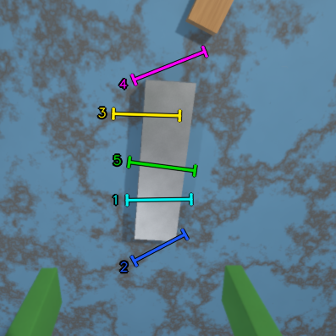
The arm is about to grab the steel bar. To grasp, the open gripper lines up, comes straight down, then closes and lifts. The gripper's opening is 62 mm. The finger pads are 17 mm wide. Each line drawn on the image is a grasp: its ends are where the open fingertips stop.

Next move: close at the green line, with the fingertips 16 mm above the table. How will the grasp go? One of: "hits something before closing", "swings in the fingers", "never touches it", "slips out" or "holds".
holds
